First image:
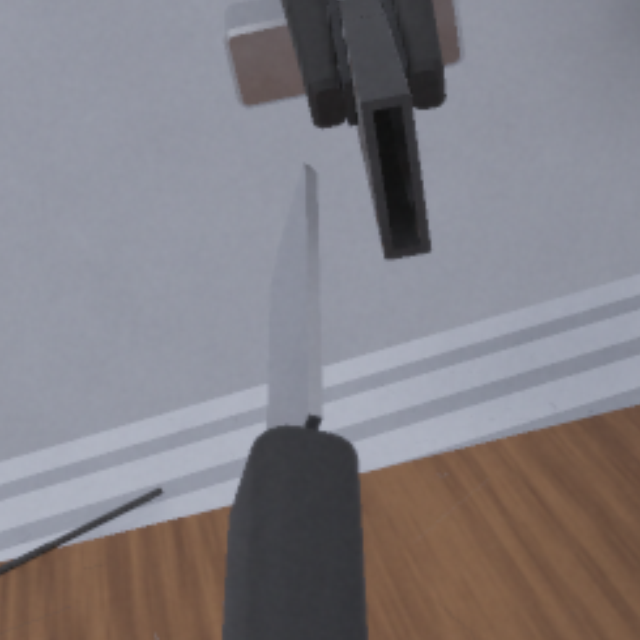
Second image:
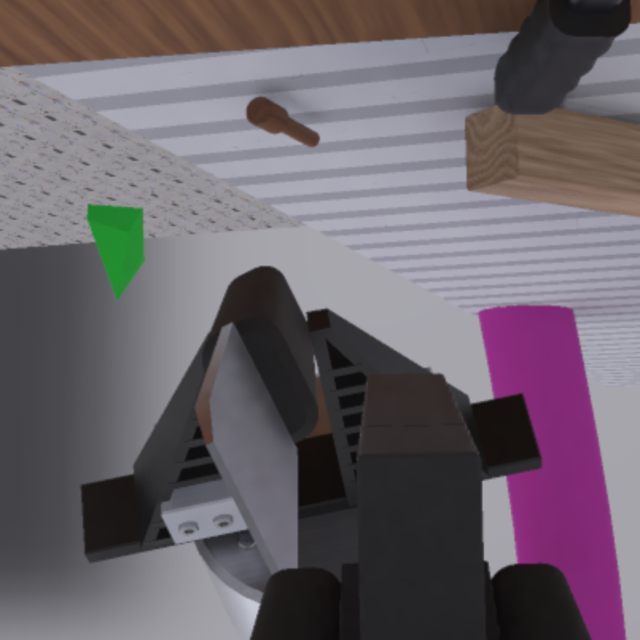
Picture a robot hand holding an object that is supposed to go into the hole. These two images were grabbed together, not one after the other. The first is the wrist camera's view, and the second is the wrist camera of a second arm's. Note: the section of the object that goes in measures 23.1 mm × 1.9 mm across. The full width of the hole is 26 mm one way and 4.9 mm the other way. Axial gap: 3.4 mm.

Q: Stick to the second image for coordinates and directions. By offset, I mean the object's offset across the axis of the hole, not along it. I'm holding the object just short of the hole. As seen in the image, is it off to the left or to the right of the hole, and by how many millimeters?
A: To the left, 18.2 mm
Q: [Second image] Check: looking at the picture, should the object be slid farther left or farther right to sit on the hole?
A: Farther right
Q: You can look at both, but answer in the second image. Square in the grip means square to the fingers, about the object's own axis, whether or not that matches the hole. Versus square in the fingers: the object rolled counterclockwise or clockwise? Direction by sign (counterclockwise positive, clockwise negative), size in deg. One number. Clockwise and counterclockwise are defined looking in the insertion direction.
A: -15
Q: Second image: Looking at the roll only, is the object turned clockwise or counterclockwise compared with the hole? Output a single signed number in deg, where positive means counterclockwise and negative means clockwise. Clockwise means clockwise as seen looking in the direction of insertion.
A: -25
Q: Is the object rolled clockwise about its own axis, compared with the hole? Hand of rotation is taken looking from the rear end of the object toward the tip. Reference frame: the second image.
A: Yes
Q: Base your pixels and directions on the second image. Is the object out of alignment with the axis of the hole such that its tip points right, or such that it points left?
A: Right
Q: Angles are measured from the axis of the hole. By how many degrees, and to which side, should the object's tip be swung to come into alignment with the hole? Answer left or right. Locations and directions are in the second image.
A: 4 degrees, left
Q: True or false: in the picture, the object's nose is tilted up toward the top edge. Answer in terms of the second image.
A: False
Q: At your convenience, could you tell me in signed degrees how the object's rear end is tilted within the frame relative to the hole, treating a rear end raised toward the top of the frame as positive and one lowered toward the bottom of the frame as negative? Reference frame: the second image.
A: +5°
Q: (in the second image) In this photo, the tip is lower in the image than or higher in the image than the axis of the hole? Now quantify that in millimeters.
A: 0.6 mm lower
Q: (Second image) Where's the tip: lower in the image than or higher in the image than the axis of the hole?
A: Lower
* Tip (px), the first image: [293, 206]
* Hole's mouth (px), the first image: [397, 180]
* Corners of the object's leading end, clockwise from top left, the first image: [303, 163], [308, 164], [283, 248], [278, 247]
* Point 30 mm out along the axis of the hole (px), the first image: [418, 261]
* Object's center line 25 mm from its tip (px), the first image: [292, 290]
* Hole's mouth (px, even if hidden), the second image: [409, 511]
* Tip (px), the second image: [243, 510]
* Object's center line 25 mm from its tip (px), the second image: [251, 455]
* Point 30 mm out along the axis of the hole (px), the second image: [404, 466]
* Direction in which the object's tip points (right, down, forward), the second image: [0.05, 0.06, -1.00]
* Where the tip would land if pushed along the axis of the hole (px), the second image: [240, 516]
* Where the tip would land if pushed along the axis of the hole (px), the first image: [292, 198]
